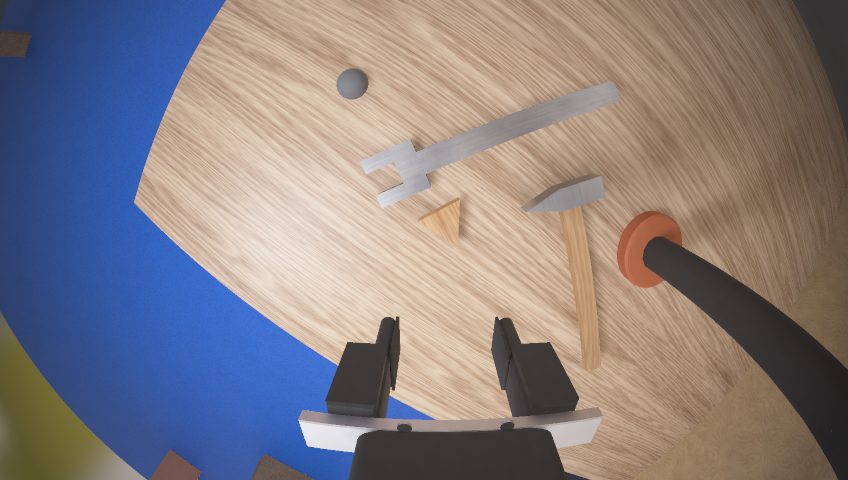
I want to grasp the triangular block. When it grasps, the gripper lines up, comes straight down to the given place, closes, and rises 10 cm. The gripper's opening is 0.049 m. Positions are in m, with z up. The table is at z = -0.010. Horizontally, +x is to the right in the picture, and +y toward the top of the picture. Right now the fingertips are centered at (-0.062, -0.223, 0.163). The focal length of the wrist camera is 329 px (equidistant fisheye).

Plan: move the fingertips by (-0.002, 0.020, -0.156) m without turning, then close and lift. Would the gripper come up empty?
Yes.

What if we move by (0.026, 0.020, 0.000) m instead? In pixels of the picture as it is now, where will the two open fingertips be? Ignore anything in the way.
(451, 300) and (545, 299)

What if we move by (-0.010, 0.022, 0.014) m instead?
(374, 309) and (481, 310)

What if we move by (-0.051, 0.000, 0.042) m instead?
(278, 377) and (386, 387)

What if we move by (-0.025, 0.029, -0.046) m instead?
(365, 251) and (444, 252)

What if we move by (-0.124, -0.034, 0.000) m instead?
(219, 361) and (282, 372)

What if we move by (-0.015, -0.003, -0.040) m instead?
(382, 302) and (459, 303)

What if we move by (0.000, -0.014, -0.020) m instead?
(403, 334) and (485, 334)

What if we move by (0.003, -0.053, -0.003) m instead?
(408, 400) and (487, 399)
